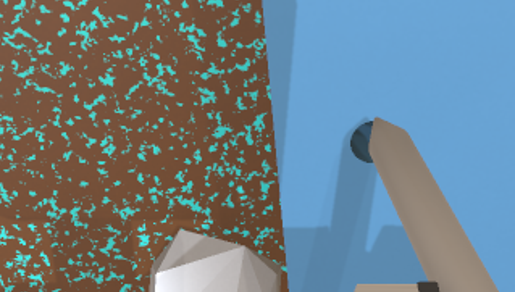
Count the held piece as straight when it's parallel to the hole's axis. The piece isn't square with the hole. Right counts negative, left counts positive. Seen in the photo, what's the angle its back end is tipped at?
-5.0°
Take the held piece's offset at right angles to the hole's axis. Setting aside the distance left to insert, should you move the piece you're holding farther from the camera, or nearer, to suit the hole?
Farther
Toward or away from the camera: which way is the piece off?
Toward the camera
